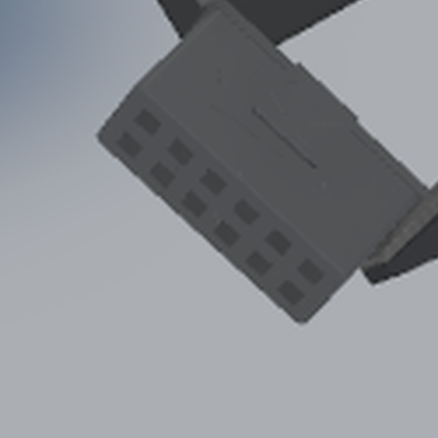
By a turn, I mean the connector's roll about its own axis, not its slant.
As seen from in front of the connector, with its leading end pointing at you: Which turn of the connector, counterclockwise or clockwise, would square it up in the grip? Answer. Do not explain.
clockwise
